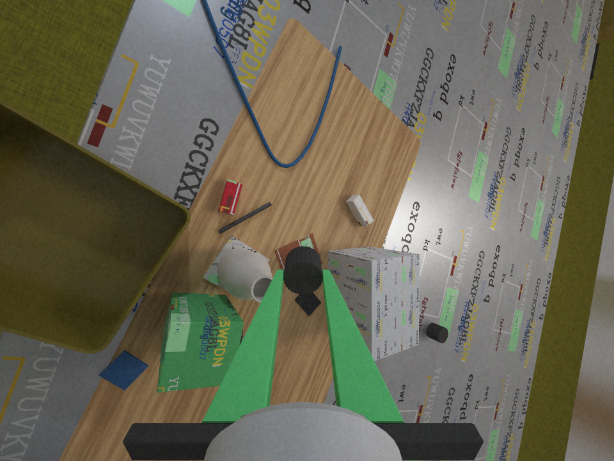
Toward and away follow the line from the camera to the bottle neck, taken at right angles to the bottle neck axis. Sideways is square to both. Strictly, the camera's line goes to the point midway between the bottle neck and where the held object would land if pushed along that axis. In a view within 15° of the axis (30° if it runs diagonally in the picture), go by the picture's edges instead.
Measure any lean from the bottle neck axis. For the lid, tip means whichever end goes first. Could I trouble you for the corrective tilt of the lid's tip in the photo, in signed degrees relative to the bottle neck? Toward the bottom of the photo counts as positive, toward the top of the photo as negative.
+32°
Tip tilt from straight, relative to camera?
11° away from the camera.
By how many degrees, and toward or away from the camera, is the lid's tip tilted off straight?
11 degrees, away from the camera.
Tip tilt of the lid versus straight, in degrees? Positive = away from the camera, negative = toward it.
+11°
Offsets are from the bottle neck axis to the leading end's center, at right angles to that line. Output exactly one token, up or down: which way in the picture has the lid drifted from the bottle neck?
up
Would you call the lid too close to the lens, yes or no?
No
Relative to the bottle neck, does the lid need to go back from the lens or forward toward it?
Forward toward the lens, 8 mm.
